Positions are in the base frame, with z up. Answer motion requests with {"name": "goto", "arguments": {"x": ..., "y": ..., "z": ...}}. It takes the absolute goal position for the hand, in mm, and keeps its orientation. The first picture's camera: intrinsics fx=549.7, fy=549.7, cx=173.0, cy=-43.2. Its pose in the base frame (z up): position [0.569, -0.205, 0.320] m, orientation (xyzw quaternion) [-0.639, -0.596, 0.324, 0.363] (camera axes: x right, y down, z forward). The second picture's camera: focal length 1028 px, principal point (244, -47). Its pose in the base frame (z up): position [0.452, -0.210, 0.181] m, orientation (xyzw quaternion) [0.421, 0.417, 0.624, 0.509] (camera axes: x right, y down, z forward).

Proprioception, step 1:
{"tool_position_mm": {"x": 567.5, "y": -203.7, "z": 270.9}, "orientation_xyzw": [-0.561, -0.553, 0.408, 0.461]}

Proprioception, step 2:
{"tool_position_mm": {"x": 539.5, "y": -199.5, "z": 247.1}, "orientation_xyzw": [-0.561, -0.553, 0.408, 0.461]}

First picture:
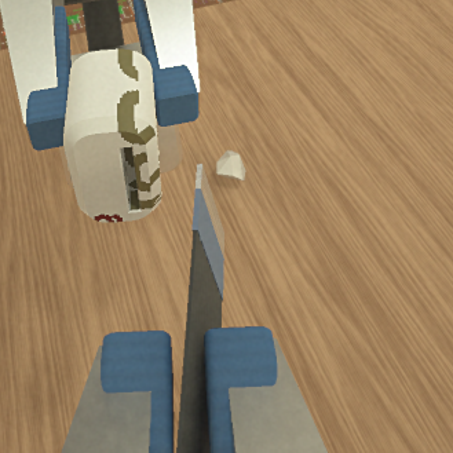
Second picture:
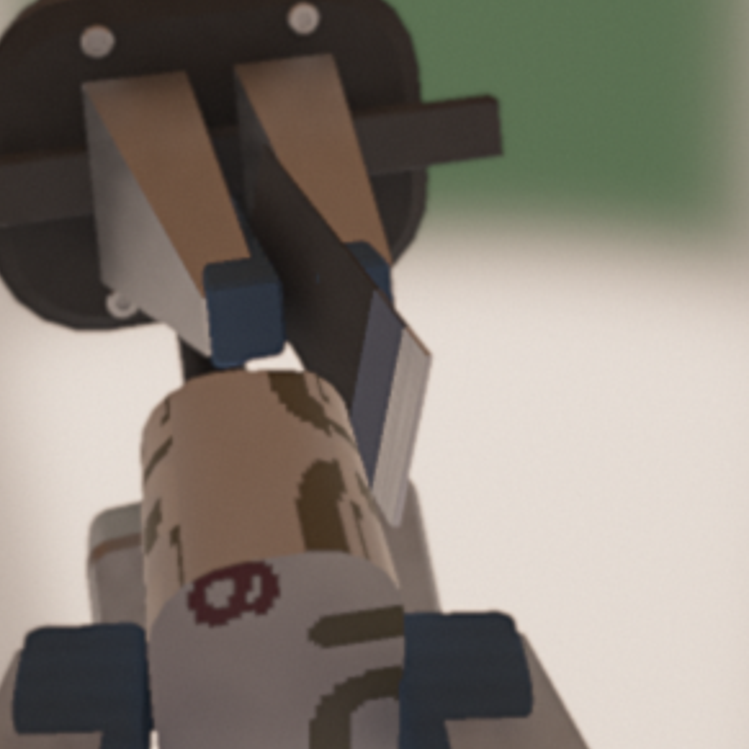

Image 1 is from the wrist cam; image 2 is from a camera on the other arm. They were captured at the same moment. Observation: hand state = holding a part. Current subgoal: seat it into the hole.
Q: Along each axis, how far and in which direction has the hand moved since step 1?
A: {"x": -28.0, "y": 4.2, "z": -23.8}
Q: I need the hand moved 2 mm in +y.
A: {"name": "goto", "arguments": {"x": 539.5, "y": -197.5, "z": 247.1}}
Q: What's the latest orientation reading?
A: [-0.561, -0.553, 0.408, 0.461]
